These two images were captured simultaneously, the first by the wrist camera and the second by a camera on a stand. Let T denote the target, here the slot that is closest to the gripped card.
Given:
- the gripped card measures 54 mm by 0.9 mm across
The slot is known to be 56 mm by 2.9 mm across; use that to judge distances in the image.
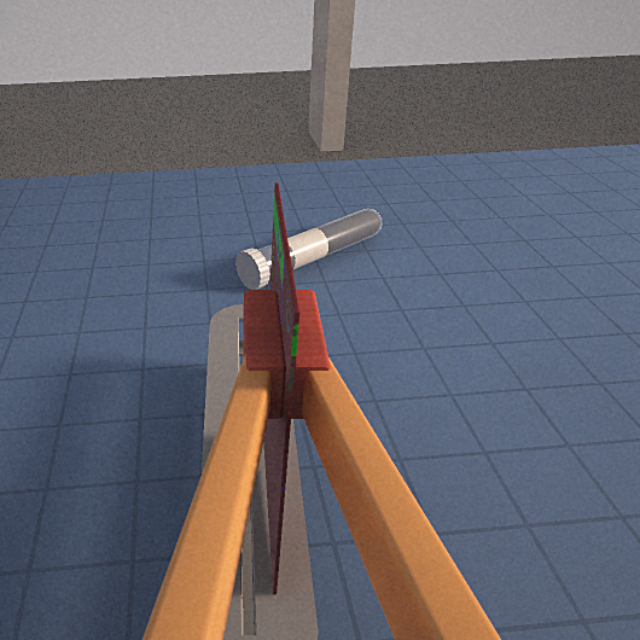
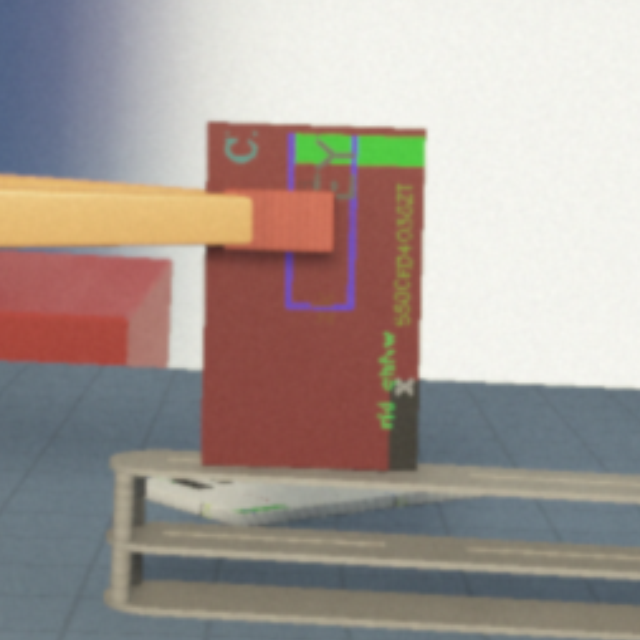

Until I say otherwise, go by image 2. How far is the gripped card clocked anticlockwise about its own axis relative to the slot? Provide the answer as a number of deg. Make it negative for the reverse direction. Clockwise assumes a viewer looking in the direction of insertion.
0

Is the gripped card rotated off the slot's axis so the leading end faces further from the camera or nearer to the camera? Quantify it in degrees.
further, 1°

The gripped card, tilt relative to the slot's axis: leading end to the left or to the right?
right

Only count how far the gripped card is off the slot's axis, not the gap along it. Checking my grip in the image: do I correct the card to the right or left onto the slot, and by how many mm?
Left, 8.1 mm

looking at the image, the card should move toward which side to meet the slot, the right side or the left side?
the left side

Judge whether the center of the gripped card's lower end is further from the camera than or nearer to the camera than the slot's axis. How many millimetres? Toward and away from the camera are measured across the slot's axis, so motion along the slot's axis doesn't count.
nearer, 7.2 mm

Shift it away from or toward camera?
Away
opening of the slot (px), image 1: (246, 532)
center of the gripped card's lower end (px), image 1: (269, 504)
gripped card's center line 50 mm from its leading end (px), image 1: (277, 370)
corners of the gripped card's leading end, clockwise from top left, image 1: (263, 437), (266, 437), (276, 589), (272, 589)
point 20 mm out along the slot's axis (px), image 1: (246, 483)
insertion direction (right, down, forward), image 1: [0.03, 0.83, 0.56]
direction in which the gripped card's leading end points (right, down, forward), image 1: [0.00, 0.82, 0.58]
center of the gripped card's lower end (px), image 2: (309, 468)
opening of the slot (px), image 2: (276, 465)
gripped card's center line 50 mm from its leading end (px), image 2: (313, 269)
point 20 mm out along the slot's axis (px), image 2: (280, 386)
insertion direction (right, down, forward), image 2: [-0.06, 1.00, 0.07]
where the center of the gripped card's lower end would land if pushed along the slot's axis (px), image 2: (309, 471)
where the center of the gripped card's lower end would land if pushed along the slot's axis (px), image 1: (269, 506)
